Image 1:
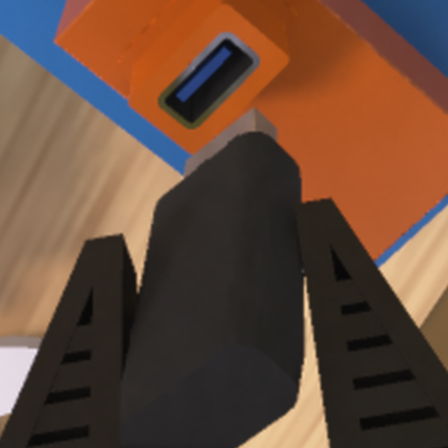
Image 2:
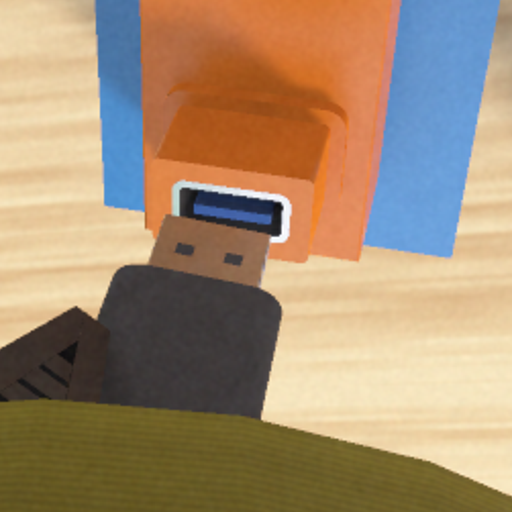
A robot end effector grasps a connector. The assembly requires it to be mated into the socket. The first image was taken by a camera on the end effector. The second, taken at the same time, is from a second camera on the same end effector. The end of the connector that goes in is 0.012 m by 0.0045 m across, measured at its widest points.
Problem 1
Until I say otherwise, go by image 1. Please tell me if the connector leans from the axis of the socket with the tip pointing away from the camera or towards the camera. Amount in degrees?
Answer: towards, 1°

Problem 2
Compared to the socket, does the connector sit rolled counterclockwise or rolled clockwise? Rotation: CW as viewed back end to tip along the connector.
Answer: clockwise

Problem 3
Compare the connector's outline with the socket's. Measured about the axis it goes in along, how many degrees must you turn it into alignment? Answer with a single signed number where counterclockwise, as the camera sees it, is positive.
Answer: +6 degrees

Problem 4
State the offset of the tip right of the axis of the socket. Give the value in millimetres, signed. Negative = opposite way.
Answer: 2.9

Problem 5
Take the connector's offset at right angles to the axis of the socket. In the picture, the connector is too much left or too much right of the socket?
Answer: Too much right

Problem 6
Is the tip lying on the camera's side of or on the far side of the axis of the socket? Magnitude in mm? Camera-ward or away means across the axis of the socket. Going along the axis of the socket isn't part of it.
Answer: far side, 3.7 mm

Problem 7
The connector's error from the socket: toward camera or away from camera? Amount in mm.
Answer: Away from camera, 3.7 mm.

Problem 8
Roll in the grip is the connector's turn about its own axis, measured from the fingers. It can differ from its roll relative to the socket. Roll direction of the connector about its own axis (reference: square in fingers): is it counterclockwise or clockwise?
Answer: counterclockwise
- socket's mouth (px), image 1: [208, 81]
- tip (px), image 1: [231, 145]
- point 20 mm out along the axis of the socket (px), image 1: [207, 146]
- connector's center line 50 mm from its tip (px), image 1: [210, 395]
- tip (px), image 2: [216, 238]
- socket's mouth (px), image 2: [230, 212]
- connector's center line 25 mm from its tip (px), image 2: [170, 395]
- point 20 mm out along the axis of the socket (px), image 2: [191, 314]
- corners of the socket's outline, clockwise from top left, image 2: [179, 186], [283, 201], [281, 237], [179, 222]
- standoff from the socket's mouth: 12.0 mm
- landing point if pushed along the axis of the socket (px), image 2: [238, 180]
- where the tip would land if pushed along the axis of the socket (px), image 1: [230, 106]
